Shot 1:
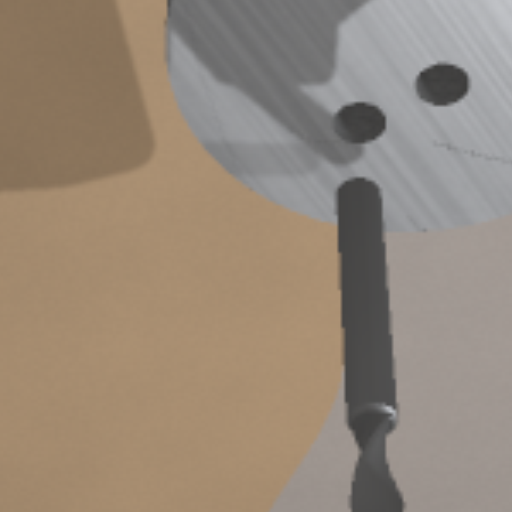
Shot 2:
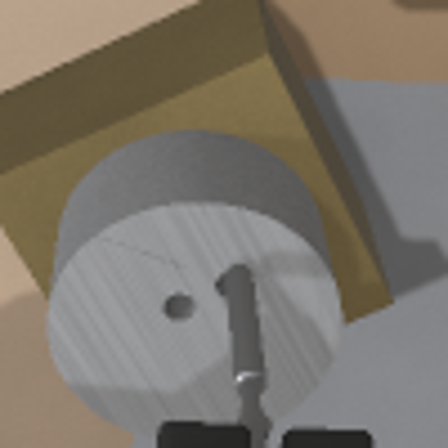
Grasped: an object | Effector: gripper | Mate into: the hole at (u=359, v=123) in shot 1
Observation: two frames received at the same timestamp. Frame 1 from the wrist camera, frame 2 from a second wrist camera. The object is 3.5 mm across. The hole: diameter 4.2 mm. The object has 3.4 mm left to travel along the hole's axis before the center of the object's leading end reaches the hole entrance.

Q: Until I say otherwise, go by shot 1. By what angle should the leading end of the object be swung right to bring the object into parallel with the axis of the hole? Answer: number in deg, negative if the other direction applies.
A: 0

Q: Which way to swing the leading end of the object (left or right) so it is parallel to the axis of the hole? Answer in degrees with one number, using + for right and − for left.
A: 0

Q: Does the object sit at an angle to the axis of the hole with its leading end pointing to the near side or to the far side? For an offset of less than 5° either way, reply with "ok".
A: ok

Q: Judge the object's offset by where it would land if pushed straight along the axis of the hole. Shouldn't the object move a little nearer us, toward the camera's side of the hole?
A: Yes

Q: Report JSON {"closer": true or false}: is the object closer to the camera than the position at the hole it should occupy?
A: {"closer": false}

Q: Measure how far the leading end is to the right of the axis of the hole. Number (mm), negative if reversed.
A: -0.4
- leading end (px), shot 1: (358, 191)
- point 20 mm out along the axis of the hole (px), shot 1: (371, 318)
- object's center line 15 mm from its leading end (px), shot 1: (367, 340)
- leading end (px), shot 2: (238, 274)
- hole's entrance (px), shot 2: (232, 285)
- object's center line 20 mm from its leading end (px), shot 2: (249, 372)
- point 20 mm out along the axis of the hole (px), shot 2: (242, 381)
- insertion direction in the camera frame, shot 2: [-0.02, -0.31, 0.95]
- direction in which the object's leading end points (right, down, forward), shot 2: [-0.02, -0.31, 0.95]
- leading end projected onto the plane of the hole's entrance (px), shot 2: (237, 259)
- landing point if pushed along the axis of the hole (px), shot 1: (356, 160)

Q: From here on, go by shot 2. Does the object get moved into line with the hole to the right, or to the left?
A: left
